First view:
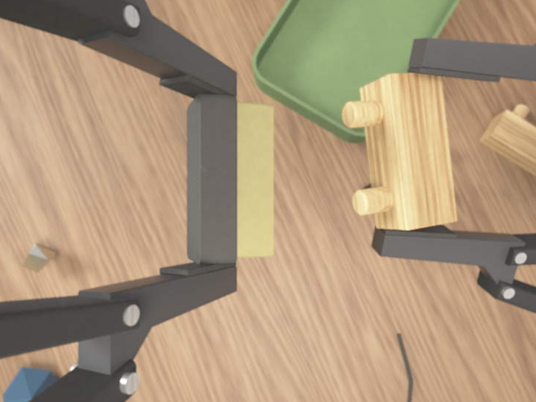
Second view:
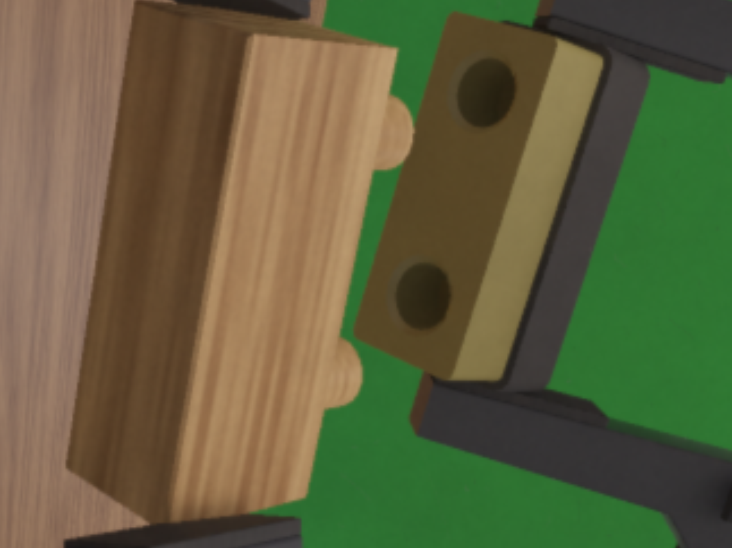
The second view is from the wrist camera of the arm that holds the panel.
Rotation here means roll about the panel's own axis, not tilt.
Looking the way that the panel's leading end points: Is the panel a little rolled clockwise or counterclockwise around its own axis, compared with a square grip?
Clockwise

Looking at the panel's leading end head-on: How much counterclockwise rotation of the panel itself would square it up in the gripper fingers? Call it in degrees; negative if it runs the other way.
-20

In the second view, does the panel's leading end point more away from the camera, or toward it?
Away
